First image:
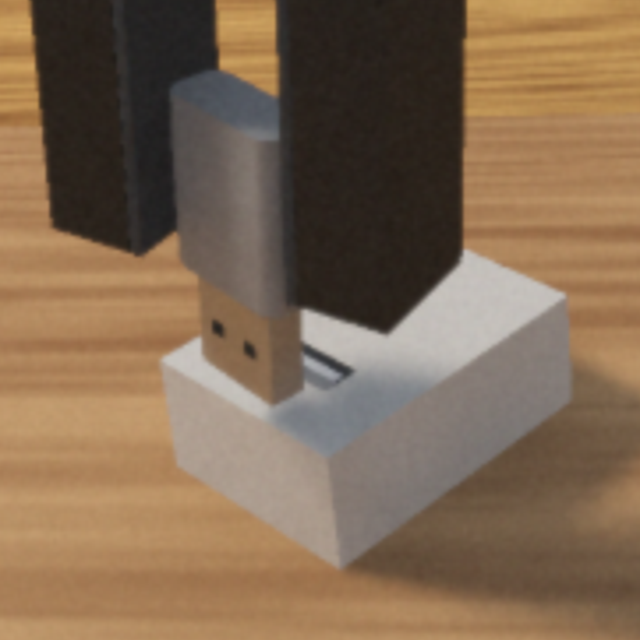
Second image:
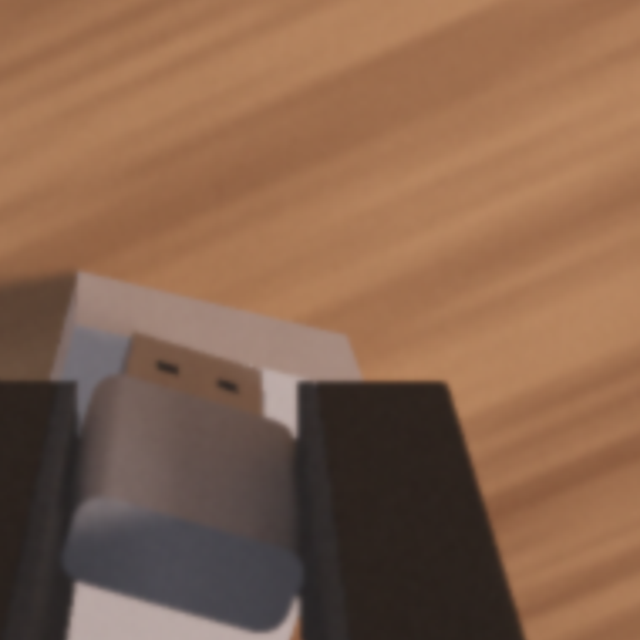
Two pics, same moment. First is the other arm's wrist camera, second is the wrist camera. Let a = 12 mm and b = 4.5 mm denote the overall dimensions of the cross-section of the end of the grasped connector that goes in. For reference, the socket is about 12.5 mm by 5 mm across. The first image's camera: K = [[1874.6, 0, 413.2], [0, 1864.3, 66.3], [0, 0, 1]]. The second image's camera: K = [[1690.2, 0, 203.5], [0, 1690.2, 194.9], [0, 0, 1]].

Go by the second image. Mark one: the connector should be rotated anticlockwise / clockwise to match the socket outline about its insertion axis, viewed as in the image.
anticlockwise
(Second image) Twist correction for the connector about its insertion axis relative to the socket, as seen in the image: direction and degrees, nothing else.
counterclockwise 3°
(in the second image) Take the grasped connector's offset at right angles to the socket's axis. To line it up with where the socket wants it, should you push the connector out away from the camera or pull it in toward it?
Push out
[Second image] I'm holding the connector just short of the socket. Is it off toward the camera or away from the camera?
It's off toward the camera.
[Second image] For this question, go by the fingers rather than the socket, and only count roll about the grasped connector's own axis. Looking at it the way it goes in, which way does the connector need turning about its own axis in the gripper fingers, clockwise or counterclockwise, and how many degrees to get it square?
18° counterclockwise
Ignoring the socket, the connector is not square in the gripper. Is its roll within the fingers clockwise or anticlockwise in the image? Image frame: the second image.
Clockwise
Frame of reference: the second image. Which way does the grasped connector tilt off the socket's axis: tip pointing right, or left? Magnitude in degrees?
Right, 4°
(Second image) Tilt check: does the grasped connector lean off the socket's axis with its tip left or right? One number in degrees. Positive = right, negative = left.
4
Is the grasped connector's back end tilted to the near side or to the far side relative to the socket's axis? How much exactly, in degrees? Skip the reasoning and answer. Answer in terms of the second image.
Far side, 2°
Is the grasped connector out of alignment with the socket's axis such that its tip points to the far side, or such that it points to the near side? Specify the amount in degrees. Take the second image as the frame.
Near side, 2°
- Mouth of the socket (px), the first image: [303, 360]
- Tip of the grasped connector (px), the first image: [252, 375]
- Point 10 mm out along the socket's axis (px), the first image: [294, 286]
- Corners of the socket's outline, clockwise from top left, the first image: [249, 350], [282, 330], [357, 370], [324, 392]
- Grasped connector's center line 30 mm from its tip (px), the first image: [242, 126]
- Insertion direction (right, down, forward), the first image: [0.07, 0.89, 0.45]
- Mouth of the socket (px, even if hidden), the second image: [203, 461]
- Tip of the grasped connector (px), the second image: [190, 372]
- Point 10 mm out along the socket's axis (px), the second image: [209, 509]
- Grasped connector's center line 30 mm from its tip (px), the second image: [183, 547]
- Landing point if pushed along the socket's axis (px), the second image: [187, 347]
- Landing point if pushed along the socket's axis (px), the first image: [258, 420]
